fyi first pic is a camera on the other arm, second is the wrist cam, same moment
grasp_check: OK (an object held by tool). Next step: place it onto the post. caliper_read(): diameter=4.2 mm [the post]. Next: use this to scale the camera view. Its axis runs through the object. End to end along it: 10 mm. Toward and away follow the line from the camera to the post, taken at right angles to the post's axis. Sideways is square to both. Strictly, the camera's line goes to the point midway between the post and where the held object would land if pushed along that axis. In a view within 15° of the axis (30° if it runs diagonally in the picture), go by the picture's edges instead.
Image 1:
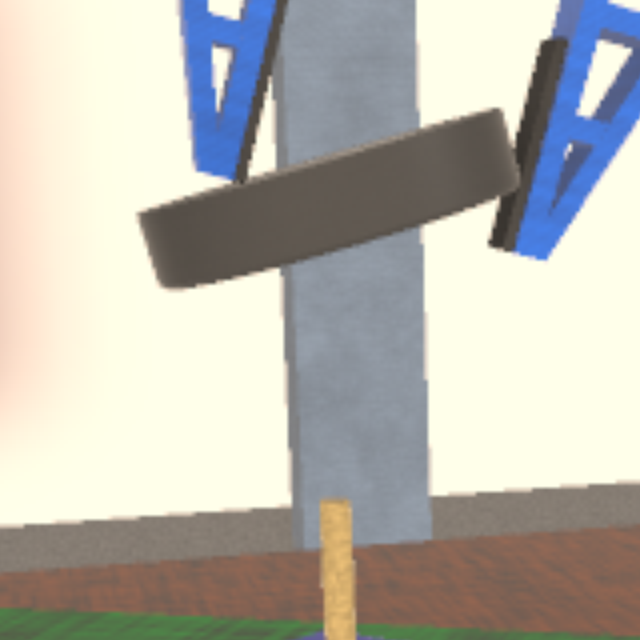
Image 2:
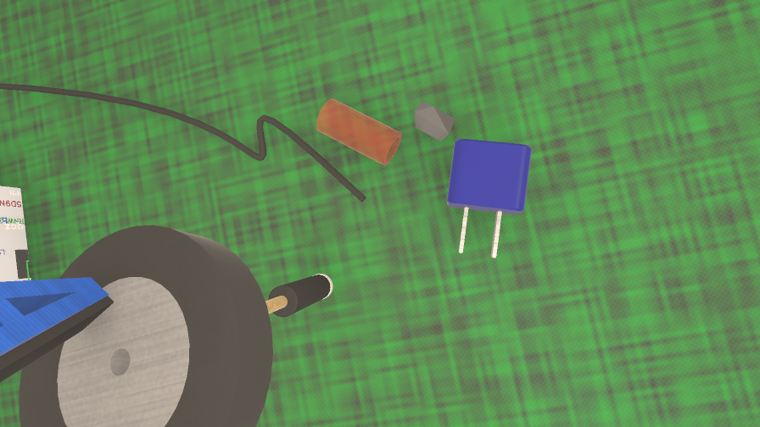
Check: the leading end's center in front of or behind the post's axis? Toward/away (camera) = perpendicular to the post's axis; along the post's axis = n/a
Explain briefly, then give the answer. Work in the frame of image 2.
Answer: Image 2: leading end at (167, 357), post at (242, 317)
Image 1: leading end at (340, 237), post at (334, 499)
Let g be the gap along the axis, d the offset away from image 2's camera, and s the offset downward in image 2
s ≈ 1.8 mm
In image 2 it looks 15.6 mm out along the axis: 0.51 g + 0.86 d - 0.01 s = 15.6
In image 1 it looks 34.4 mm out along the axis: 0.98 g - 0.18 d - 0.03 s = 34.4
Solving: g = 34.7 mm, d = -2.4 mm
So: in front

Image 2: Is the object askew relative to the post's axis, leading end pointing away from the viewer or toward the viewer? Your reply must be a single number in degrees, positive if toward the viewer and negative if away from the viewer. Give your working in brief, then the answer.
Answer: Leading end at (167, 357)
10 mm back along its center line: (122, 361)
If it were straight, that would be at (127, 374)
The difference has a component of 2.8 px away from the viewer
At about 5.04 px/mm, that's 2.8 / 5.04 = 0.6 mm
Its back end leans asin(0.6 / 10) = 3° that way, so its leading end points toward the viewer
So: 3
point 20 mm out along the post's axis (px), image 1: (328, 350)
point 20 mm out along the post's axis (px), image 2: (199, 334)
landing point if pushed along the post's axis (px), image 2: (251, 320)
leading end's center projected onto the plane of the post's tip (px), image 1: (350, 496)
